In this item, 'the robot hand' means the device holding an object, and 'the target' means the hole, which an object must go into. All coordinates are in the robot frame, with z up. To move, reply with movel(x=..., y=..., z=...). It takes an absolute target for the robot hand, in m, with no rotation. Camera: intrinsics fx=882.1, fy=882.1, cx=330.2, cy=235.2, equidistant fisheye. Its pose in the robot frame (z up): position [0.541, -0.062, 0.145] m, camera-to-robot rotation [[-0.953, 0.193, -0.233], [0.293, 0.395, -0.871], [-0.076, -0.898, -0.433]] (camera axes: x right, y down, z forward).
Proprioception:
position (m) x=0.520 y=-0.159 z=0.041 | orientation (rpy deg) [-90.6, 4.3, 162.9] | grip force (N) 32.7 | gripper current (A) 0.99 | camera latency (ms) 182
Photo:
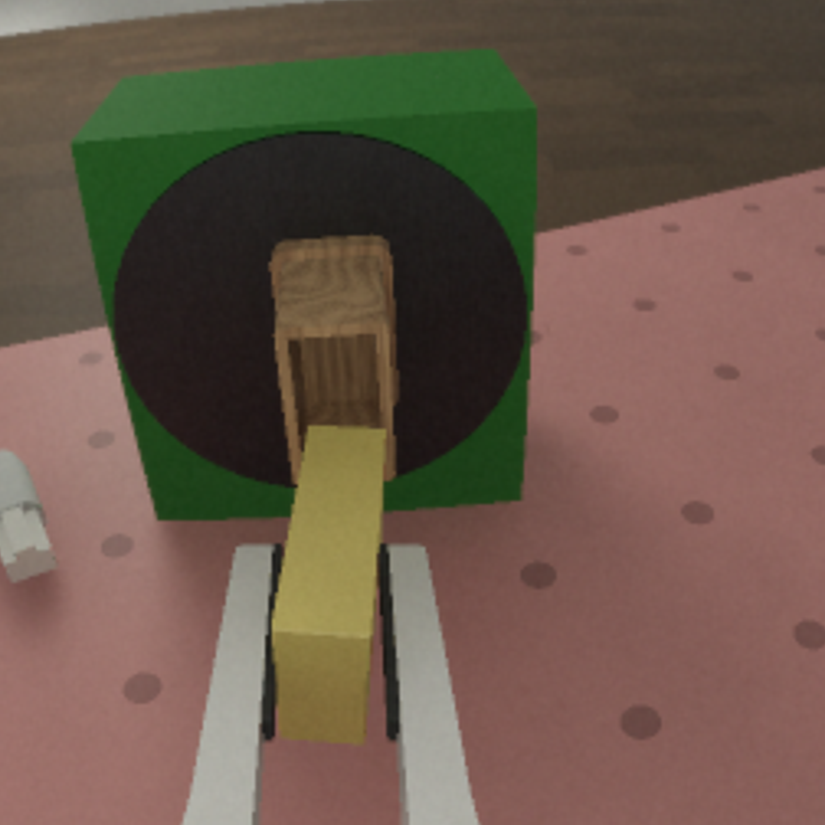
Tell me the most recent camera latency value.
182 ms

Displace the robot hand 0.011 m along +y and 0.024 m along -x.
movel(x=0.496, y=-0.148, z=0.041)

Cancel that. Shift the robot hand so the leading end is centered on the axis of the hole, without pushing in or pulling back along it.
movel(x=0.520, y=-0.159, z=0.057)
